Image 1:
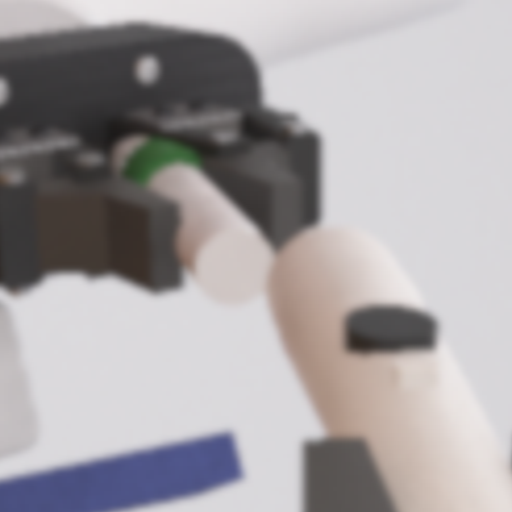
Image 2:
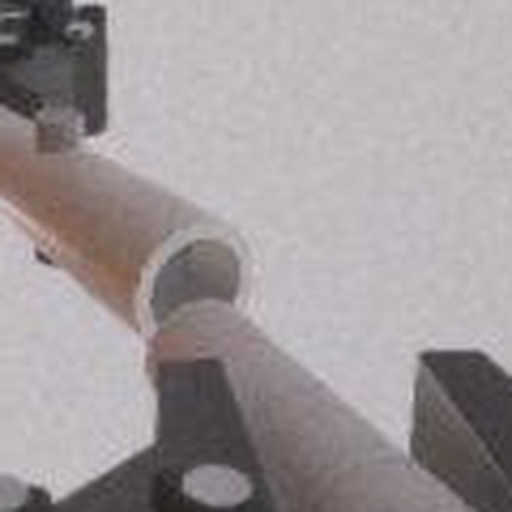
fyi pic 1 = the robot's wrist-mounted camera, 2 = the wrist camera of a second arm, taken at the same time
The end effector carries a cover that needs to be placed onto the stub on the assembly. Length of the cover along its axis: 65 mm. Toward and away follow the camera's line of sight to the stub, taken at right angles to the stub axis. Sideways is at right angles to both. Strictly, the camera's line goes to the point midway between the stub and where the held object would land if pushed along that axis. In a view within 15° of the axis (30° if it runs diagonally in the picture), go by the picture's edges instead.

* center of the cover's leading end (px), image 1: (330,287)
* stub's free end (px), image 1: (235,267)
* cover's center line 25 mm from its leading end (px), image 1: (373,369)
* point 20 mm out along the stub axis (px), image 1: (274,316)
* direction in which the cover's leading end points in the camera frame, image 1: [0.04, -0.32, 0.95]
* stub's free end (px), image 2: (199,353)
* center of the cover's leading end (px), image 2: (196,289)
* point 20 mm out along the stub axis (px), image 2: (119,274)
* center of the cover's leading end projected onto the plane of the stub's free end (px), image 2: (273,357)
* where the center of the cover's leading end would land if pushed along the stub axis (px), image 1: (291,248)

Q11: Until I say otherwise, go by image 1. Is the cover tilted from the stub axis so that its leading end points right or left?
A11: right

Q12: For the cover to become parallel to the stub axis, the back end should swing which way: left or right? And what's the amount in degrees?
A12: 8° right

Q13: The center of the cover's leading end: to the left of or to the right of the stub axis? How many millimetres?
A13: 8.3 mm right

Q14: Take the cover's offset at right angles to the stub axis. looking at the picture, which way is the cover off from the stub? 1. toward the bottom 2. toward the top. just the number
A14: 2

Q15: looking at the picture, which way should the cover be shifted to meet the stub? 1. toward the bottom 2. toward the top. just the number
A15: 1

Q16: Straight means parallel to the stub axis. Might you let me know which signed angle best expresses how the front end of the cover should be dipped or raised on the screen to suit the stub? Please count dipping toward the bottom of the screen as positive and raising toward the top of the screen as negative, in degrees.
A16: +2°
